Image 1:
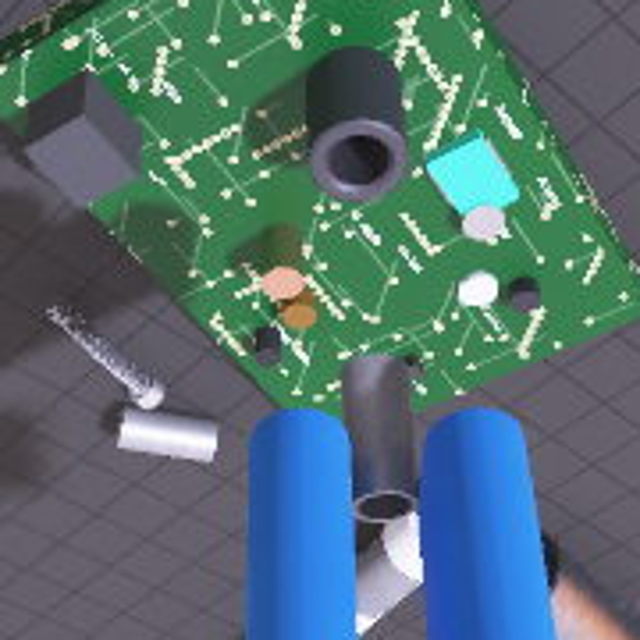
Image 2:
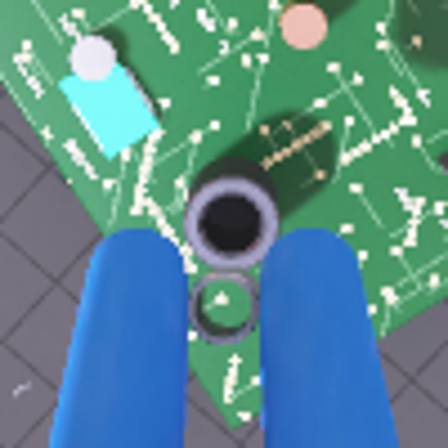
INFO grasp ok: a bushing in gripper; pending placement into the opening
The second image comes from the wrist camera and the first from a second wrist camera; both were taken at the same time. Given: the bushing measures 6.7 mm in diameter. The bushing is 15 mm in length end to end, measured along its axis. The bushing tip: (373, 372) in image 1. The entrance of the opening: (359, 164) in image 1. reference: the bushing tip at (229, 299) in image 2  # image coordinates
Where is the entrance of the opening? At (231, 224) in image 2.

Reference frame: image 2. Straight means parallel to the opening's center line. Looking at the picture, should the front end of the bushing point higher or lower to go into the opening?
higher

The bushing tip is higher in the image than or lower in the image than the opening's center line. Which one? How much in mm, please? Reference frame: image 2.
Lower, 0.6 mm

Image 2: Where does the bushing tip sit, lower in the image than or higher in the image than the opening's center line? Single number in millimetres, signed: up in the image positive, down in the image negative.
-0.6

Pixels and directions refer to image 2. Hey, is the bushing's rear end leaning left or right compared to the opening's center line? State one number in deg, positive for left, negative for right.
2
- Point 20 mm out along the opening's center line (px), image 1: (368, 290)
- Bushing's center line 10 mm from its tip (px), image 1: (381, 463)
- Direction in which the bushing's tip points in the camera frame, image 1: [-0.04, -0.90, 0.43]
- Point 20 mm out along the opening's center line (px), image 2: (230, 265)
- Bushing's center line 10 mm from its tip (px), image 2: (225, 305)
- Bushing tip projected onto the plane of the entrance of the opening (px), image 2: (232, 230)
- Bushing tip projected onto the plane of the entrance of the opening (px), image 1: (358, 159)
